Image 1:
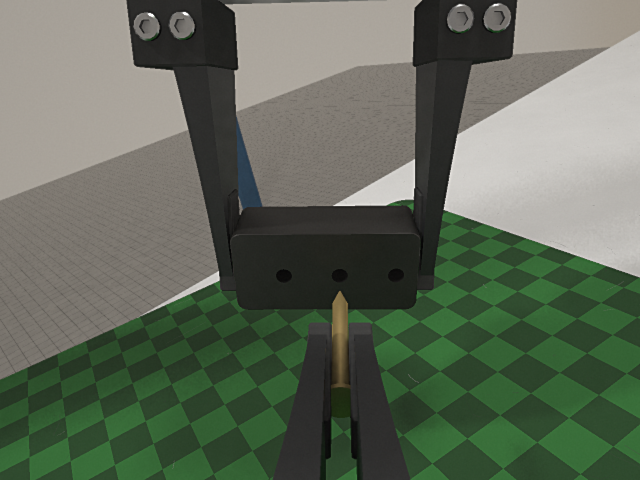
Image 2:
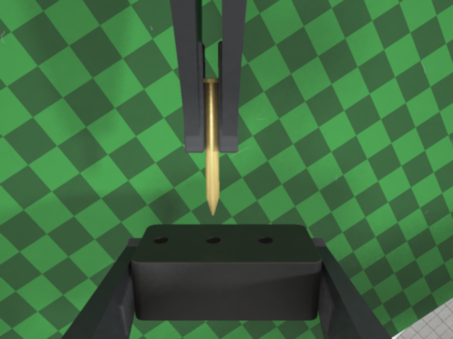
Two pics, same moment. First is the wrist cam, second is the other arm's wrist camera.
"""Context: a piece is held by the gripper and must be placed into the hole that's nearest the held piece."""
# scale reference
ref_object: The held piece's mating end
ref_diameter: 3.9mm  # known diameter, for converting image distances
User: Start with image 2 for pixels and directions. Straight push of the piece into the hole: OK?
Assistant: Yes. It's lined up and straight, so push it straight in.
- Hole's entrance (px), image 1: (339, 275)
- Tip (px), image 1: (339, 292)
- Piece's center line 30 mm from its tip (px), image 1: (340, 369)
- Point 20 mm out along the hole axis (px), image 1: (340, 318)
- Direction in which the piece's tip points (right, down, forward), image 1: [0.03, -0.47, 0.88]
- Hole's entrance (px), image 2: (213, 240)
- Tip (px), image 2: (212, 215)
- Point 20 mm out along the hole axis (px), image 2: (212, 177)
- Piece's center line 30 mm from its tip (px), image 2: (211, 113)
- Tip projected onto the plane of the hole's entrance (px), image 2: (213, 240)
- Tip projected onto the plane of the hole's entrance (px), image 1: (339, 275)
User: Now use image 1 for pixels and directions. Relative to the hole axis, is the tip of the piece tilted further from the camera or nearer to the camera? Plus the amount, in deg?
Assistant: 0°
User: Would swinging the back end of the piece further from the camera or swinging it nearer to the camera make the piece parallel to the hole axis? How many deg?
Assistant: 0°
